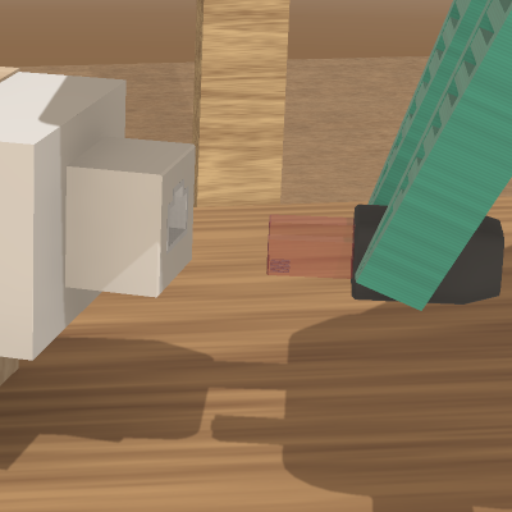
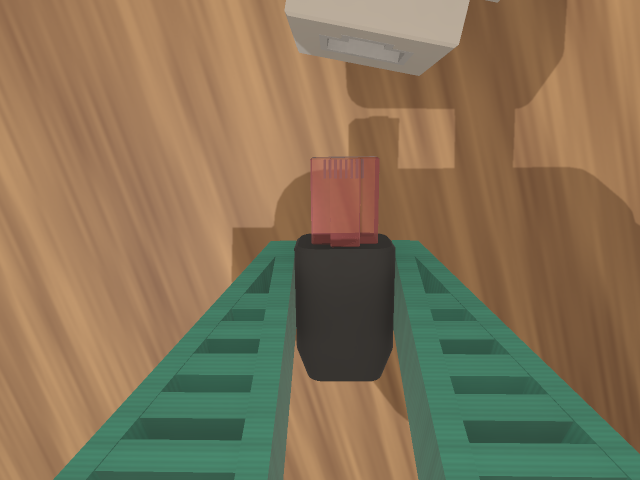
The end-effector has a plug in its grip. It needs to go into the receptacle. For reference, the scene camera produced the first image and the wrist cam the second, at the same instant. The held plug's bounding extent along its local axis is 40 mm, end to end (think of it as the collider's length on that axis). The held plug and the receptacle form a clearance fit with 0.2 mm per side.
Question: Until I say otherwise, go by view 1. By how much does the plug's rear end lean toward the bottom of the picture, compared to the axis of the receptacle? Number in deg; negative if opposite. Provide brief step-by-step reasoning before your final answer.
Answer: Tip at [268, 247]
30 mm back along its center line: [439, 255]
If it were straight, that would be at [437, 265]
The difference has a component of 10.2 px toward the top of the picture
At about 5.71 px/mm, that's 10.2 / 5.71 = 1.8 mm
Its rear end leans asin(1.8 / 30) = 3° that way, so its tip points toward the bottom of the picture
Final answer: -3
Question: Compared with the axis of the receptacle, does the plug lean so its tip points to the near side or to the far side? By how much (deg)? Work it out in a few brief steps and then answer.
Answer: If it were straight, the plug would be seen about 78° from end-on
It's seen about 89° from end-on
Its rear end leans 89 - 78 = 11° to the far side, so its tip points to the near side
Final answer: Near side, 11 degrees
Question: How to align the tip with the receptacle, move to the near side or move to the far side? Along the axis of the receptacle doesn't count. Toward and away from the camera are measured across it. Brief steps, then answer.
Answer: View 1: tip at [268, 247], receptacle at [177, 219]
View 2: tip at [344, 156], receptacle at [364, 50]
Let g be the gap along the axis, d the offset away from view 1's camera, and s the offset downward in view 1
s ≈ 3.4 mm
In view 1 it looks 16.6 mm out along the axis: 0.97 g + 0.25 d = 16.6
In view 2 it looks 0.1 mm across the axis (right is positive): 0.94 d - 0.33 s = 0.1
Solving: g = 16.8 mm, d = 1.3 mm
Final answer: Near side
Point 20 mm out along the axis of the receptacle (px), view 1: [286, 230]
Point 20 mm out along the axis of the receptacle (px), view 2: [339, 176]
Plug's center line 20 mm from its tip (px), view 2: [344, 266]
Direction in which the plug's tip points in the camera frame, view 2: [-0.01, -0.98, -0.21]
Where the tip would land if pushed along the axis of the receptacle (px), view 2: [364, 56]
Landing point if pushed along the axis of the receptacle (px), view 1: [177, 238]
